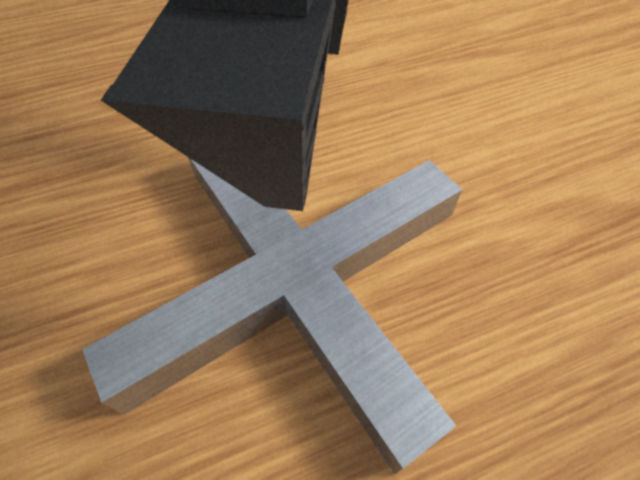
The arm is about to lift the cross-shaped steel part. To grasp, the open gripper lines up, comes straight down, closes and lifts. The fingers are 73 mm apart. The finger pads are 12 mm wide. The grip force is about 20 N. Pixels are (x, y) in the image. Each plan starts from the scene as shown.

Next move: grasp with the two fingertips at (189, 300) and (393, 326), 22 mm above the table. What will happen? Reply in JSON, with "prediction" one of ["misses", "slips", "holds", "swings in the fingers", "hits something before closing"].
{"prediction": "misses"}

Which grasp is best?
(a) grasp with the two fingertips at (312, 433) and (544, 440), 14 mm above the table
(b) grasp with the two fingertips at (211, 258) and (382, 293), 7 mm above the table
(b)

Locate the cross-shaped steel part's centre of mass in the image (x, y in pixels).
(294, 272)

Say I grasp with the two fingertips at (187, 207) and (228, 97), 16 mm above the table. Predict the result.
It slips out as the fingers close.

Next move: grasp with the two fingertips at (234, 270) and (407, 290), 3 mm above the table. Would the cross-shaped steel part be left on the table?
No

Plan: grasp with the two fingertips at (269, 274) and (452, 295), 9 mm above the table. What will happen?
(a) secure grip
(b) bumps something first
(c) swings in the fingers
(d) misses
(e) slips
b

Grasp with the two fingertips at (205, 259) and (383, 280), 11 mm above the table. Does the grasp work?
Yes

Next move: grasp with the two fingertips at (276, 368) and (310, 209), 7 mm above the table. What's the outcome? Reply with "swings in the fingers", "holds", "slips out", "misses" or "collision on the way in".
holds

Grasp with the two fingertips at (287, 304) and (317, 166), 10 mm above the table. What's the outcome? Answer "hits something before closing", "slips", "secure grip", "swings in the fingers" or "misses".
hits something before closing
